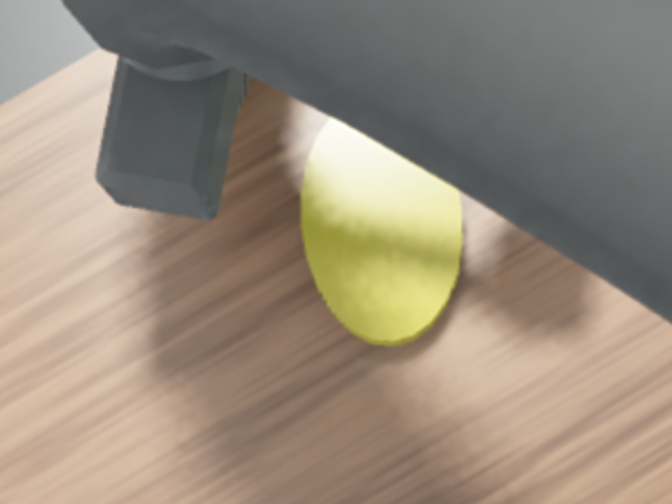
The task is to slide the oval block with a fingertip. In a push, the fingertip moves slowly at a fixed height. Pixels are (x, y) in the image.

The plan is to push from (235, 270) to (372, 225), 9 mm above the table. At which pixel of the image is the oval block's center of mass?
(382, 222)

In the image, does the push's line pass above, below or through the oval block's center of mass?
Through it

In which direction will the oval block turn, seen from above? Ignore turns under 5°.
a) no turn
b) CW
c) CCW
a
